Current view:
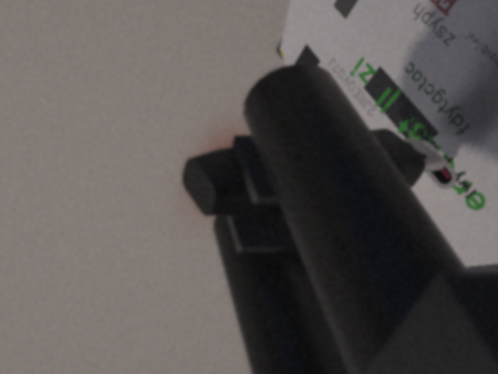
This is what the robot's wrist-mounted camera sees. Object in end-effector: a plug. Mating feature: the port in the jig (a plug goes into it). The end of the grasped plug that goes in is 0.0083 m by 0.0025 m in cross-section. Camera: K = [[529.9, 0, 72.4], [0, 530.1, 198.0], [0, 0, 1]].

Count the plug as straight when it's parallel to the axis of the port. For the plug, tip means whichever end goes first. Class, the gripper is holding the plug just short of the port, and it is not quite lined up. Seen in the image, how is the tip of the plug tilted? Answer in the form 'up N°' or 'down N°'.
down 2.8°

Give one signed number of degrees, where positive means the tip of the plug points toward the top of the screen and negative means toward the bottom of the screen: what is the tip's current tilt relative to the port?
-2.8

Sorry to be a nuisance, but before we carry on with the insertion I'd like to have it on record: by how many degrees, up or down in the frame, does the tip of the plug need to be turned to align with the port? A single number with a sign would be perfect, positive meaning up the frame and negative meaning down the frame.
+2.8°

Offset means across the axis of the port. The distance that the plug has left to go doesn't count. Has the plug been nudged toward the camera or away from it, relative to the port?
Toward it

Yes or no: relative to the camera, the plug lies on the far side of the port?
No

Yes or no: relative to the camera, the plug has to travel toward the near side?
No

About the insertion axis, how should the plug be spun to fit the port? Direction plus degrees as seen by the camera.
CW 13.8°

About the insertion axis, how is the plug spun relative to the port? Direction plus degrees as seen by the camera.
CCW 13.8°

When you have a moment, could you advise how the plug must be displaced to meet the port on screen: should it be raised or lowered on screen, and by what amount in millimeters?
Lowered, 2 mm
